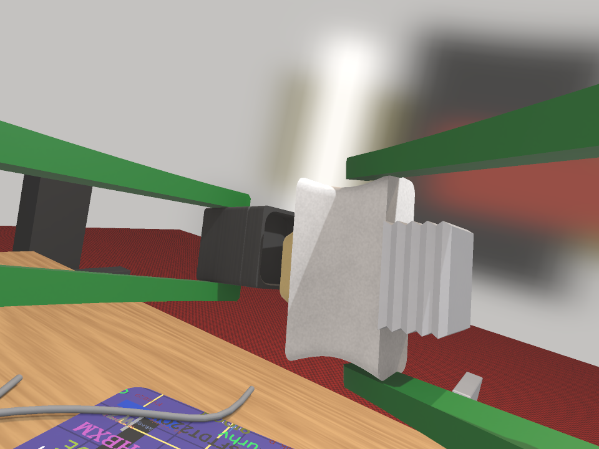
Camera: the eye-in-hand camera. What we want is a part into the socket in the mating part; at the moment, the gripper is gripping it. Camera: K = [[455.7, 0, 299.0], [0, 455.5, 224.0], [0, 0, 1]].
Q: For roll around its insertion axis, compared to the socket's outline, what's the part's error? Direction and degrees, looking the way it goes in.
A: Counterclockwise 2°
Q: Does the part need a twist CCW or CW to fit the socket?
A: It needs a 2° twist CW.
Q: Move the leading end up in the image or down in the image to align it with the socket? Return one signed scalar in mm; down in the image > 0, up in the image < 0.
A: -6
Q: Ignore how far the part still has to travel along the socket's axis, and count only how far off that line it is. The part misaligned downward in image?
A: Yes
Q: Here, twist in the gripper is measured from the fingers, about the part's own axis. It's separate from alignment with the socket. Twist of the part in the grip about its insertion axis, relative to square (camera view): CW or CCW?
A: CW
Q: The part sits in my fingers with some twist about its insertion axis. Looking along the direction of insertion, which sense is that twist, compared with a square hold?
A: Clockwise
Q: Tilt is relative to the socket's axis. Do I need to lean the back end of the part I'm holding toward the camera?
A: Yes.
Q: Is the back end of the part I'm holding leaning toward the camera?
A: No.
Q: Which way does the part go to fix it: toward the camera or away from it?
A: Away from the camera, 2 mm.
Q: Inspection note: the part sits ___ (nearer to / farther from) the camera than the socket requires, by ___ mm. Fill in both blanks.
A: Nearer to, 2 mm
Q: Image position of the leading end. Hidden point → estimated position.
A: (293, 267)
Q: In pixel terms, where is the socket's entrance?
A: (281, 249)
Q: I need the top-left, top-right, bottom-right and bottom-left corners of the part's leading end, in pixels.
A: (283, 234), (307, 237), (303, 297), (279, 299)
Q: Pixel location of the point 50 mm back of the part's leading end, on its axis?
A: (442, 278)
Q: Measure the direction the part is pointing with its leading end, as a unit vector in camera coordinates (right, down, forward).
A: [-0.83, -0.01, 0.56]
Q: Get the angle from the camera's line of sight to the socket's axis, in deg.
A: 45 degrees
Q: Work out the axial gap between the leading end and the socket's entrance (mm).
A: 8 mm
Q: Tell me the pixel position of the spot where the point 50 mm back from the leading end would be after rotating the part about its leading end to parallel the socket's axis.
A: (432, 278)
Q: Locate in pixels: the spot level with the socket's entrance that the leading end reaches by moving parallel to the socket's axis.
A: (276, 265)
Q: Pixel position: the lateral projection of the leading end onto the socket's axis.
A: (298, 250)
